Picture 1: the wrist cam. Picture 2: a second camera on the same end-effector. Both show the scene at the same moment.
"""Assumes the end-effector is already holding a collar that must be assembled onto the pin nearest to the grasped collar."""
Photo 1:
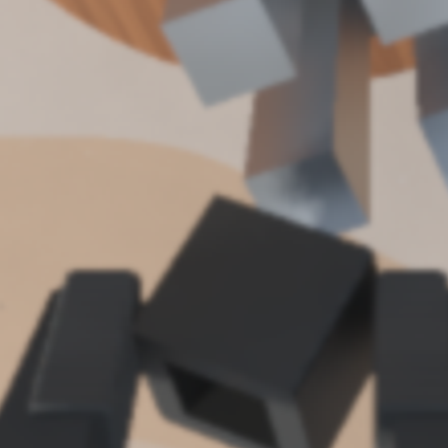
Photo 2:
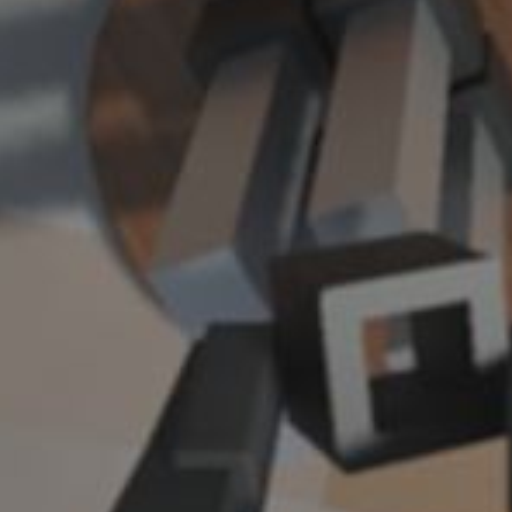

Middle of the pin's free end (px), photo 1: (306, 202)
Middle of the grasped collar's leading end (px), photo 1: (304, 269)
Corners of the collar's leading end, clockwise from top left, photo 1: (212, 189), (376, 247), (390, 343), (240, 287)
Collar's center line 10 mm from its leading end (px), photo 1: (257, 348)
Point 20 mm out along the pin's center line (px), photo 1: (299, 316)
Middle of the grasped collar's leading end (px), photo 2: (358, 326)
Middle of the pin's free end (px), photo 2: (371, 242)
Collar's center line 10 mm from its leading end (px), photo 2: (394, 348)
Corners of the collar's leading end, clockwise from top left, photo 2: (264, 257), (430, 227), (446, 391), (285, 427)
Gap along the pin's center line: 13.8 mm
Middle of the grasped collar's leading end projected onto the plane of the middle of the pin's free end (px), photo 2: (369, 251)
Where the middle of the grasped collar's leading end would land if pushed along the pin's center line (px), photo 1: (309, 193)

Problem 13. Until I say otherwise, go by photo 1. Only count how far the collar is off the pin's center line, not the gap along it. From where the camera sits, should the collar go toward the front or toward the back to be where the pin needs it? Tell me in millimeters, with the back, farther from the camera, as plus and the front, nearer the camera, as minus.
+1.3 mm

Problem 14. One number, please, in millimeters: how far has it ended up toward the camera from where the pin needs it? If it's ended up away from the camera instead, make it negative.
+1.3 mm

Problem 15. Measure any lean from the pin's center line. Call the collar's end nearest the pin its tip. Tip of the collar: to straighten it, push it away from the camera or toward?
Away

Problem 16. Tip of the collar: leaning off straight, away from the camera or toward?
Toward

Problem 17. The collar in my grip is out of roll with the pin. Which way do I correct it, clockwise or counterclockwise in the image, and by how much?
Counterclockwise, by 22°.

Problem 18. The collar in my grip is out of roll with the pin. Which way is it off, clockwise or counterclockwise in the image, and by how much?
Clockwise, by 22°.

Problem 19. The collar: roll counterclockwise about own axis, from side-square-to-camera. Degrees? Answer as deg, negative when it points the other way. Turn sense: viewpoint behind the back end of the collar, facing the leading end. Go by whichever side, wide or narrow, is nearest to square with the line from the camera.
+22

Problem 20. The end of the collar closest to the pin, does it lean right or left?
It leans right.

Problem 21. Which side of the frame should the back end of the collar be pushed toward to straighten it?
Right
